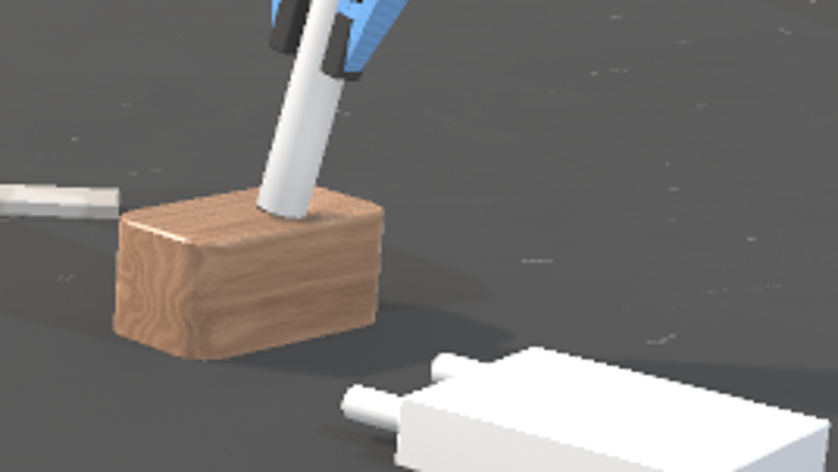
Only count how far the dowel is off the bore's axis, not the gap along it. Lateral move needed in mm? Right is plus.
1 mm
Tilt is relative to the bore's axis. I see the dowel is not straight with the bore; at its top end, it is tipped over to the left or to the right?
It is tipped to the right.
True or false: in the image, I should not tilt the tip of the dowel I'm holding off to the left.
True
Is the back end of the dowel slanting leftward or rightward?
It slants rightward.
